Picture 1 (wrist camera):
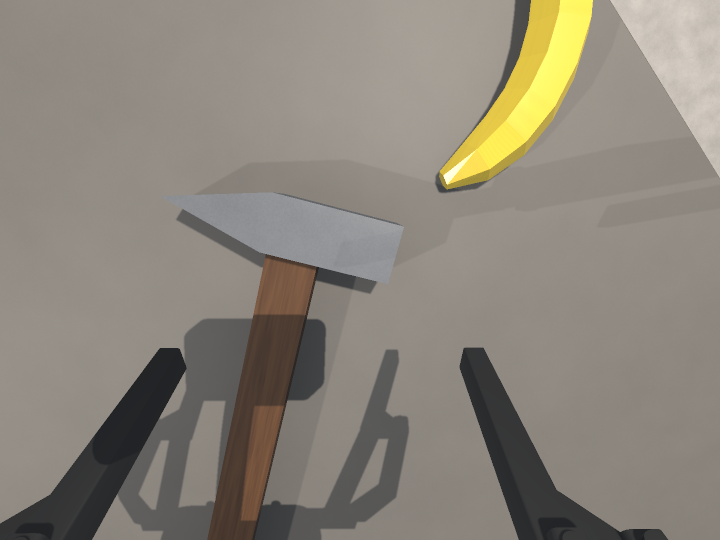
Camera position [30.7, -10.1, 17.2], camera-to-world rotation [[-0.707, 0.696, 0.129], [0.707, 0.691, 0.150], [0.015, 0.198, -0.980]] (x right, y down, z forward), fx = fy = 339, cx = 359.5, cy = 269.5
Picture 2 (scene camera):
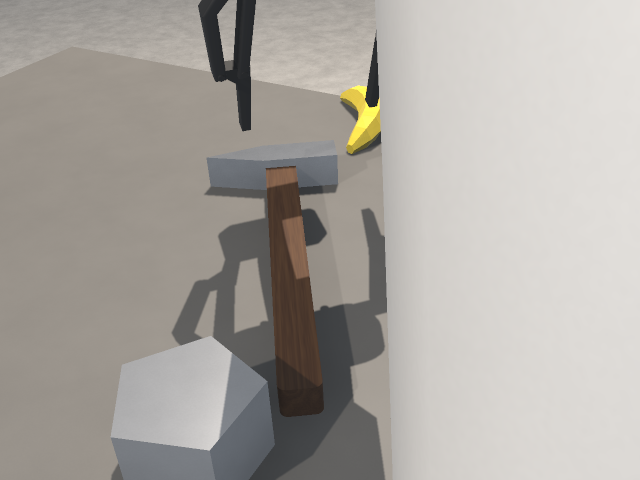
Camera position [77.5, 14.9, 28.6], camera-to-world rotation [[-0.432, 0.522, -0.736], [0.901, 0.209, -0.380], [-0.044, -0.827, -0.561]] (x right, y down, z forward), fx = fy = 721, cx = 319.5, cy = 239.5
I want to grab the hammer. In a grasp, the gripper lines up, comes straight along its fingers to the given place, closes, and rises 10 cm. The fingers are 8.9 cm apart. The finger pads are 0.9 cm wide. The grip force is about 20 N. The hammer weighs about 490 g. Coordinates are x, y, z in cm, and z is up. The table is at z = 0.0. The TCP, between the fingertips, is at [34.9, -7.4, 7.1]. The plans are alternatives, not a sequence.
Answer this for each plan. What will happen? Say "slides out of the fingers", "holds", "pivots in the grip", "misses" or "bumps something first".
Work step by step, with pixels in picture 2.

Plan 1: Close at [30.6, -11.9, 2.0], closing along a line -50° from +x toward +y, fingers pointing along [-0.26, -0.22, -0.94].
Open fingertips: [233, 150] and [339, 134]
Their height above the table: 2.0 cm
Way in: clear.
Between the pads: nothing. They close 0.5 cm to the side of it.
Answer: misses

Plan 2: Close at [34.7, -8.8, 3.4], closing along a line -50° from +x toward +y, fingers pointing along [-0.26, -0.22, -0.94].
Open fingertips: [238, 163] and [352, 145]
Their height above the table: 3.4 cm
Way in: clear.
Between the pads: nothing. They close 0.9 cm short of it.
Answer: misses

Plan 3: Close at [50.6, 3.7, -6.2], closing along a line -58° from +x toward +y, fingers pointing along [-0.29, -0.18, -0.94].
Open fingertips: [296, 454] and [442, 437]
Their height above the table: -6.2 cm
Way in: a finger hits the hammer at [291, 389].
Answer: bumps something first

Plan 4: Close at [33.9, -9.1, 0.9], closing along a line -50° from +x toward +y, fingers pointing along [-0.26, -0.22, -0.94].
Open fingertips: [244, 187] and [354, 169]
Their height above the table: 0.9 cm
Way in: clear.
The fingers overlap it by 1.7 cm from their tips.
Width at the pads: 5.8 cm
Once gripped, the pads press on it about 10° from head-on.
Weight: about 490 g
Center of mass: [285, 177]
The pads can hold that.
Answer: holds

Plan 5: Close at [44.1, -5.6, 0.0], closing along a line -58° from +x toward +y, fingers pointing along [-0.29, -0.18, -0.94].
Open fingertips: [212, 275] and [344, 262]
Their height above the table: 0.0 cm
Way in: a finger hits the table at [203, 280].
Answer: bumps something first

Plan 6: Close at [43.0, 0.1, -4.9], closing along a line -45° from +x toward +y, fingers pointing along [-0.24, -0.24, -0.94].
Open fingertips: [302, 352] and [422, 320]
Their height above the table: -4.9 cm
Way in: a finger hits the hammer at [301, 301].
Answer: bumps something first
